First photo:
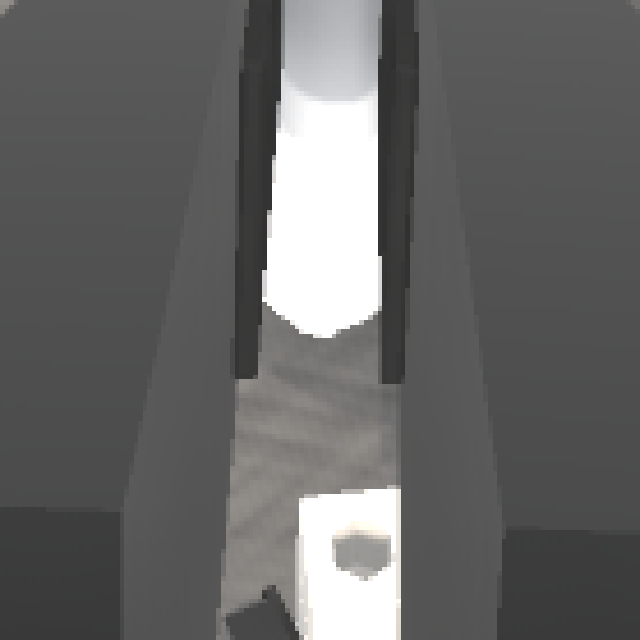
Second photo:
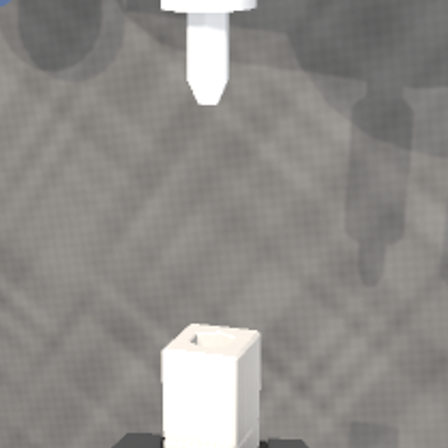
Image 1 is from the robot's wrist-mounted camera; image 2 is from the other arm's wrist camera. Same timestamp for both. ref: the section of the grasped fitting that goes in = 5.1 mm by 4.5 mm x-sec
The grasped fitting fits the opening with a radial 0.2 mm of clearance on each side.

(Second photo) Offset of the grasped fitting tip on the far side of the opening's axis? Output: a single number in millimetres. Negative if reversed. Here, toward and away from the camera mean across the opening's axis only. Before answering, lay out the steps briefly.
The second photo: leading end at (208, 103), opening at (212, 339)
The first photo: leading end at (320, 323), opening at (362, 547)
Let g be the gap along the axis, d the offset away from the second photo's camera, and s the offset to the right in the second photo
s ≈ -0.3 mm
In the second photo it looks 27.3 mm out along the axis: 0.94 g + 0.34 d = 27.3
In the first photo it looks 16.4 mm out along the axis: 0.38 g + 0.8 d + 0.47 s = 16.4
Solving: g = 26.0 mm, d = 8.3 mm
Final answer: 8.3

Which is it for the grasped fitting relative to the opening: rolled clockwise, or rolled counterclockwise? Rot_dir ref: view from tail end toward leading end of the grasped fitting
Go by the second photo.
Counterclockwise
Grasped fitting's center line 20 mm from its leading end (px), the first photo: (325, 193)
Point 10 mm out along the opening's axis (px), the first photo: (366, 499)
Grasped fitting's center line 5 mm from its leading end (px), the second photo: (208, 58)
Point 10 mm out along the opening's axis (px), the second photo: (211, 258)
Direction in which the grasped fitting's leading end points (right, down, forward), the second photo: [0.01, 0.88, 0.47]
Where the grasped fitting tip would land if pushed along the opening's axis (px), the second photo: (209, 316)
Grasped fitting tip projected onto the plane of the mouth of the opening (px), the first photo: (314, 462)
